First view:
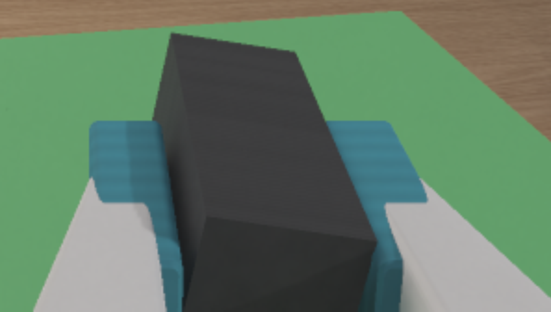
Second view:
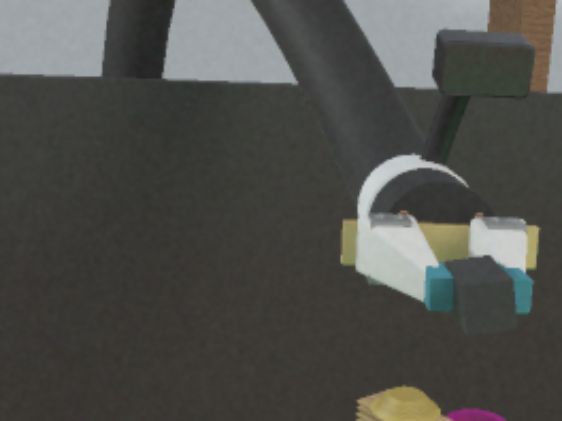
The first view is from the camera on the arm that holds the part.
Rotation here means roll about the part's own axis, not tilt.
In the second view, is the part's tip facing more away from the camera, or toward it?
toward

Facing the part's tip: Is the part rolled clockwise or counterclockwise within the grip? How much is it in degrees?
counterclockwise, 9.7°
